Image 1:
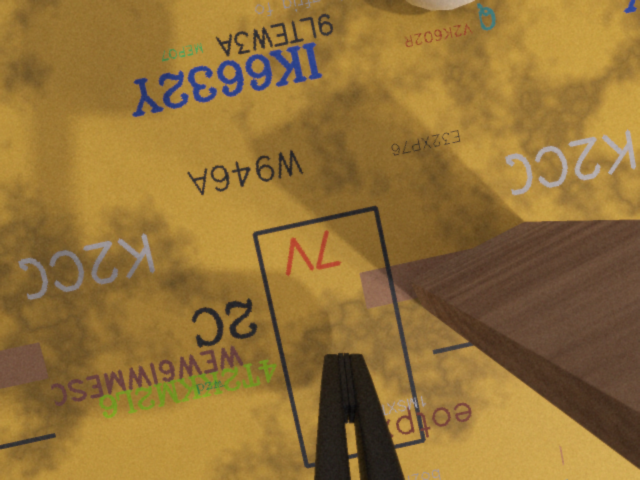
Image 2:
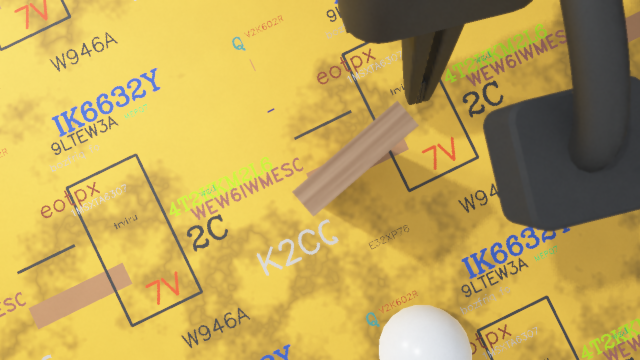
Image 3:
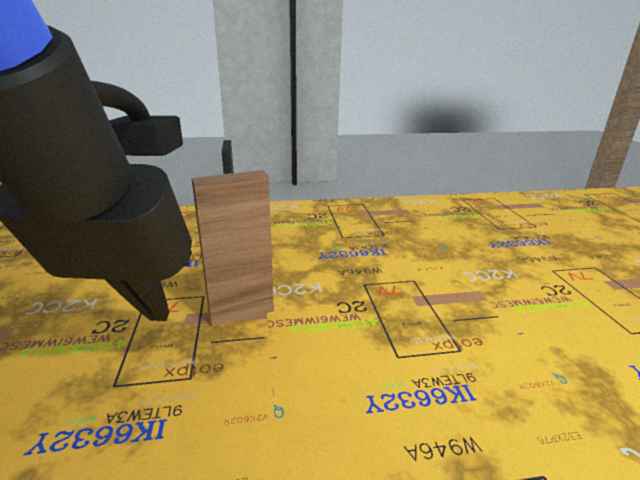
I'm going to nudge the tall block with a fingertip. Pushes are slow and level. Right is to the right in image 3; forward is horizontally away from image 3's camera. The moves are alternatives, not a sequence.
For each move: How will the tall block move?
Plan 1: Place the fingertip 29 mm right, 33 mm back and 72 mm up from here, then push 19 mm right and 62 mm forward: It starts to tip over.
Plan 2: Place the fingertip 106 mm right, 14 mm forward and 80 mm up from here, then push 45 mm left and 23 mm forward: It starts to tip over.
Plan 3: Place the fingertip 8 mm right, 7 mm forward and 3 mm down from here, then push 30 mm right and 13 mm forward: It slides along with almost no turn.
